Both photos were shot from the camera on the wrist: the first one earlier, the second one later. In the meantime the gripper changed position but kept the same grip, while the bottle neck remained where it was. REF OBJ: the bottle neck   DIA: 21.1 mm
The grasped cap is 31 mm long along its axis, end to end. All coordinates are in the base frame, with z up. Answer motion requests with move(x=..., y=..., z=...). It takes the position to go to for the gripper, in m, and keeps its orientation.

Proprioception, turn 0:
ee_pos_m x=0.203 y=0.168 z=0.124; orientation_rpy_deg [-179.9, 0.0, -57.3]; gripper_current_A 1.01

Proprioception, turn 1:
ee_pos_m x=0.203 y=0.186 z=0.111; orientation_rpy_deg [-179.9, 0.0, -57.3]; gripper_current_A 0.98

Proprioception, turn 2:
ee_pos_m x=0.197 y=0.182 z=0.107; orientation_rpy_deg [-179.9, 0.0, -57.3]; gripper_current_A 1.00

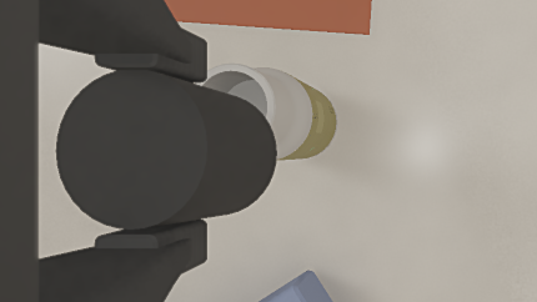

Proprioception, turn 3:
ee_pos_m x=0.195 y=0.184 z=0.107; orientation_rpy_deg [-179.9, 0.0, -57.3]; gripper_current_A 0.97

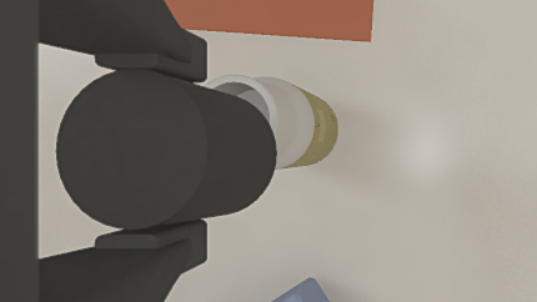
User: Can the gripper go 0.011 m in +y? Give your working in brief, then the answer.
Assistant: Now at x=0.195 y=0.184 z=0.107
Move by x=0.000 y=0.011 z=0.000
x: 0.195 + 0.000 = 0.195
y: 0.184 + 0.011 = 0.195
z: 0.107 + 0.000 = 0.107
=> move(x=0.195, y=0.195, z=0.107)
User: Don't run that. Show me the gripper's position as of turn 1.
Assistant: x=0.203 y=0.186 z=0.111
